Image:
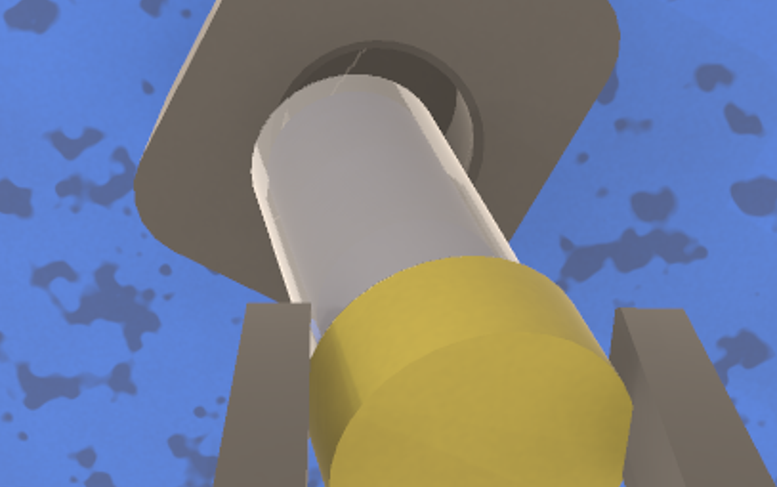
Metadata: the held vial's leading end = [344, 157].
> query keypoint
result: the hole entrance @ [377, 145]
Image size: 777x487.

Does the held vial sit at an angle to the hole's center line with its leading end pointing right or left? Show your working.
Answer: Leading end at [344, 157]
30 mm back along its center line: [421, 325]
If it were straight, that would be at [348, 266]
The difference has a component of 68.0 px right
At about 12.31 px/mm, that's 68.0 / 12.31 = 5.5 mm
Its back end leans asin(5.5 / 30) = 11° that way, so its leading end points left
Answer: Left
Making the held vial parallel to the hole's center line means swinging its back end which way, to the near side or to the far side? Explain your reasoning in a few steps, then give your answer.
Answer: Leading end at [344, 157]
30 mm back along its center line: [421, 325]
If it were straight, that would be at [348, 266]
The difference has a component of 70.5 px to the far side
At about 11.39 px/mm, that's 70.5 / 11.39 = 6.2 mm
Its back end leans asin(6.2 / 30) = 12° that way, so its leading end points to the near side
Answer: Near side
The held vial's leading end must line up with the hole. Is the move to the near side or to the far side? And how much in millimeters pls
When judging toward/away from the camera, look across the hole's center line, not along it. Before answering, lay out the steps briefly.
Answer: Leading end at [344, 157], hole at [377, 145]
Gap along the axis ≈ 4.9 mm
Pushed straight in, it lands at [343, 144]
Its miss has a component of 4.5 px to the near side
Scale that way ≈ 9.32 px/mm
Offset = 4.5 / 9.32 = 0.5 mm
Answer: 0.5 mm to the far side
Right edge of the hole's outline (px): [474, 138]
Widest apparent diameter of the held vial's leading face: 172 px
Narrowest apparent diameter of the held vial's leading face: 148 px
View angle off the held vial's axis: 30°
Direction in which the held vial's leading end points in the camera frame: [-0.22, -0.50, 0.84]
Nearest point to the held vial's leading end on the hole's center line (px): [379, 159]
